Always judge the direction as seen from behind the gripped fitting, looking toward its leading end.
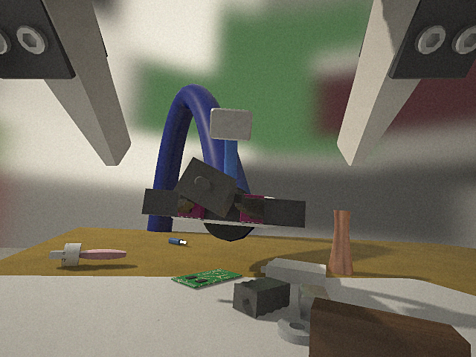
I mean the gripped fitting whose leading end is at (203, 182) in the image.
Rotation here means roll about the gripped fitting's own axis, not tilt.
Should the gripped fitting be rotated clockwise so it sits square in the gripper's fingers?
Yes

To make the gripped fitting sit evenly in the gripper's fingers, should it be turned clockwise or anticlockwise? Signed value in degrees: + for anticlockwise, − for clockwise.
-24
